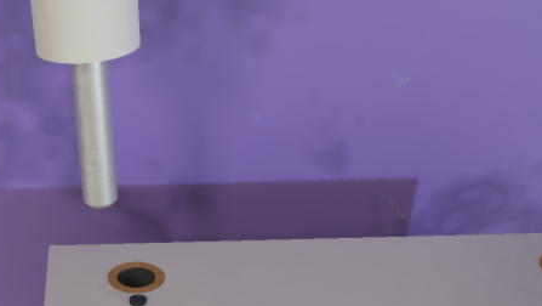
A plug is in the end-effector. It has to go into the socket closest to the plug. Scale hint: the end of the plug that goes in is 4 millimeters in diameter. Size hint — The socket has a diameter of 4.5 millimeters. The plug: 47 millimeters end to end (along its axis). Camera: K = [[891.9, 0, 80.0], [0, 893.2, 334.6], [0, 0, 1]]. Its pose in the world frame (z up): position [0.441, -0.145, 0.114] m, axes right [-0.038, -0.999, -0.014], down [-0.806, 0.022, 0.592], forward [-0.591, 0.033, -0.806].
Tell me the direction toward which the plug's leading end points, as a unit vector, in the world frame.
[-1.00, -0.05, 0.04]

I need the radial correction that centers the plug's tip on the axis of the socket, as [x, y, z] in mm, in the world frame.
[0.0, -3.9, 6.0]

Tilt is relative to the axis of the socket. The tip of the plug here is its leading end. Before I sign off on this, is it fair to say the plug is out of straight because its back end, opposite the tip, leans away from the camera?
Yes

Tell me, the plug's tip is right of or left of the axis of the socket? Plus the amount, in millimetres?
Left, 4 mm

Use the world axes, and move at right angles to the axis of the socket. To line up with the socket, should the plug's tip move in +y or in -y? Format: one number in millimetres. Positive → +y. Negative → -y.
-4

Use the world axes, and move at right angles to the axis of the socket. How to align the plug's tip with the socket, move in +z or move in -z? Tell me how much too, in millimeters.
+z, 6 mm

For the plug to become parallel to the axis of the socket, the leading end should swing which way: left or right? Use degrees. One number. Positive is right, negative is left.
-2.9

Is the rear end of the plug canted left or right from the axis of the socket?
Left

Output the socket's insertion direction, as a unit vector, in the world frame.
[-1.00, 0.00, 0.00]

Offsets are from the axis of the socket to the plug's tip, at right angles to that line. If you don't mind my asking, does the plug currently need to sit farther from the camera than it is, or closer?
closer

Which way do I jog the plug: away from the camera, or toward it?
toward

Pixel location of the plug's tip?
(100, 203)

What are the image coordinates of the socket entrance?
(136, 277)

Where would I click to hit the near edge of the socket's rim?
(136, 288)

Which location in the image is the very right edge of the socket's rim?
(155, 277)

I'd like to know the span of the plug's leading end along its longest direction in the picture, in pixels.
24 px

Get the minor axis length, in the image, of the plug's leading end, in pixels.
10 px

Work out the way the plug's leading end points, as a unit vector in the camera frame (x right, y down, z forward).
[0.09, 0.83, 0.55]

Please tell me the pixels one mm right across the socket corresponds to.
8.7

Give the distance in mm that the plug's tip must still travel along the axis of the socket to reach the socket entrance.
6 mm

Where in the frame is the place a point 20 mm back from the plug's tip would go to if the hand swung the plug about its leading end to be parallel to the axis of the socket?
(96, 29)

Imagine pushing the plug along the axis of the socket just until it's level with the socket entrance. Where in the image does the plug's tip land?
(102, 251)

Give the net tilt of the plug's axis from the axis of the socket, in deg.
3.8 degrees
